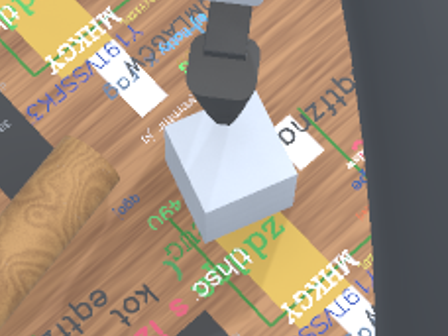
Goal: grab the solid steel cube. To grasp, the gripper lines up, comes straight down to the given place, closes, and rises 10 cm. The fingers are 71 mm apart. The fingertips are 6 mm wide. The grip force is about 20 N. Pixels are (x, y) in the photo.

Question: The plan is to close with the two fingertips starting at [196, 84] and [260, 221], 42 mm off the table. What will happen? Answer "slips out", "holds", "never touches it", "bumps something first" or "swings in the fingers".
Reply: holds
